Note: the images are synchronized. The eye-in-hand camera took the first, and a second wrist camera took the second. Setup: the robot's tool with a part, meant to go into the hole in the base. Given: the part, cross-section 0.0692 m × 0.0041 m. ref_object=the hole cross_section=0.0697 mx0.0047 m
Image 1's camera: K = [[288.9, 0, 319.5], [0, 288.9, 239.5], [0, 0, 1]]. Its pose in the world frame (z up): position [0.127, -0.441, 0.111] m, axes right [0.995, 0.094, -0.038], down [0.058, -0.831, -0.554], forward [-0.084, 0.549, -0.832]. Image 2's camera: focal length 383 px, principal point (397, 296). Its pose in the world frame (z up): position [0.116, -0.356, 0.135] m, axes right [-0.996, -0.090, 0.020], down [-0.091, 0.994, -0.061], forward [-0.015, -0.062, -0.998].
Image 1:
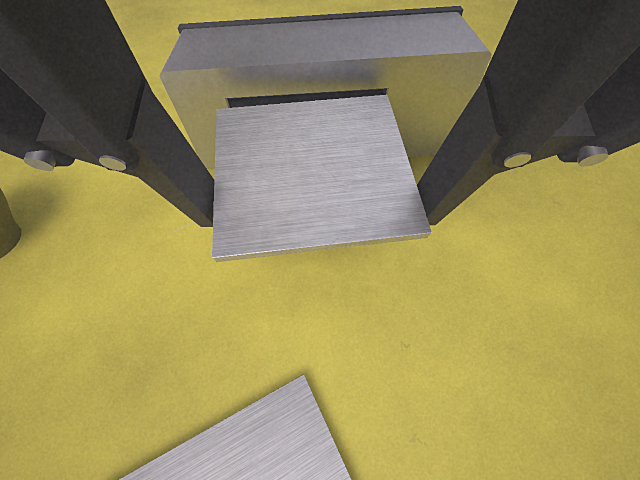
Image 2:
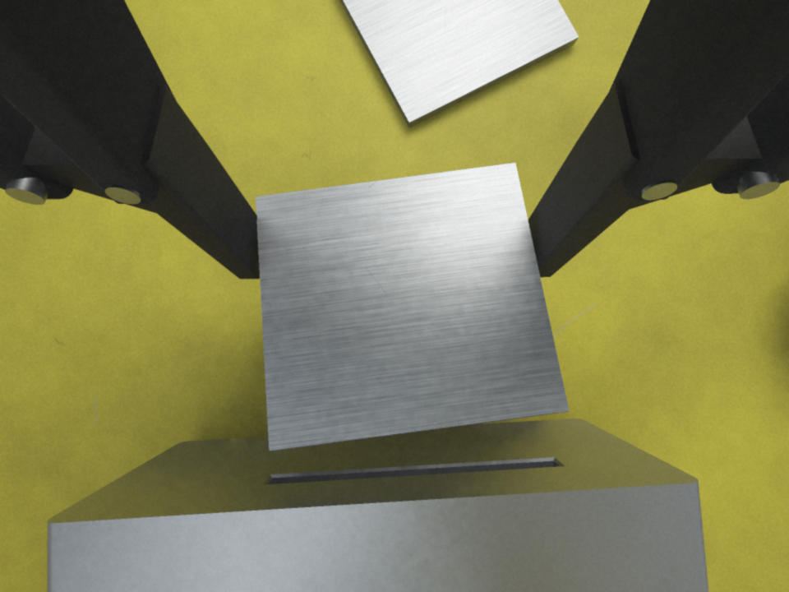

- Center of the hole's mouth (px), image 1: (307, 99)
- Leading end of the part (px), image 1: (303, 105)
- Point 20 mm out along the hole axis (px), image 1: (308, 127)
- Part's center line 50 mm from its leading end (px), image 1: (318, 210)
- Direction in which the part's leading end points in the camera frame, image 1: [-0.13, -0.90, 0.42]
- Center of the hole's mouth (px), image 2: (414, 470)
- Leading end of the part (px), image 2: (419, 430)
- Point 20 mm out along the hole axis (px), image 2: (410, 386)
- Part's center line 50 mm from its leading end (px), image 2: (392, 230)
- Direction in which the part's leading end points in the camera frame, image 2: [0.13, 0.97, -0.21]
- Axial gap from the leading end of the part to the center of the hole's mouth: 10 mm
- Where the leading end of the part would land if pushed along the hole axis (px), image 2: (421, 476)
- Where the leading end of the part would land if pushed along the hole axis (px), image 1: (303, 91)

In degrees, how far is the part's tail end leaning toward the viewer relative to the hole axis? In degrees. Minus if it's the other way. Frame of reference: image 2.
-9

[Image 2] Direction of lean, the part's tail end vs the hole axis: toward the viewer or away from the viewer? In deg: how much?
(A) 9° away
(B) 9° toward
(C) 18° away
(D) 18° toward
A

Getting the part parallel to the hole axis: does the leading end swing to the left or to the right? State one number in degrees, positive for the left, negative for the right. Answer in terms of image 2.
5

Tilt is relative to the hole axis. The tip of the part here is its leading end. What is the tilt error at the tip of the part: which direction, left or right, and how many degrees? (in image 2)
Right, 5°

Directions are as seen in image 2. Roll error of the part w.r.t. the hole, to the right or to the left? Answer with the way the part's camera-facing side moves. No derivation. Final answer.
Left

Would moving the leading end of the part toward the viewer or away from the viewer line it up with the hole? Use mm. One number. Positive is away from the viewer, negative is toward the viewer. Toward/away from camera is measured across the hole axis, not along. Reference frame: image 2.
4

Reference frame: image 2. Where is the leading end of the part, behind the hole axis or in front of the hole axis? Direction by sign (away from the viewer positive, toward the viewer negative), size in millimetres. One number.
-4

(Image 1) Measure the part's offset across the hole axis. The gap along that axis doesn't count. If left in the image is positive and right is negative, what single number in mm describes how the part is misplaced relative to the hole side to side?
+2 mm

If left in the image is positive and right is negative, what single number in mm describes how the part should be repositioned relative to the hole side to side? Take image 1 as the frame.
-2 mm
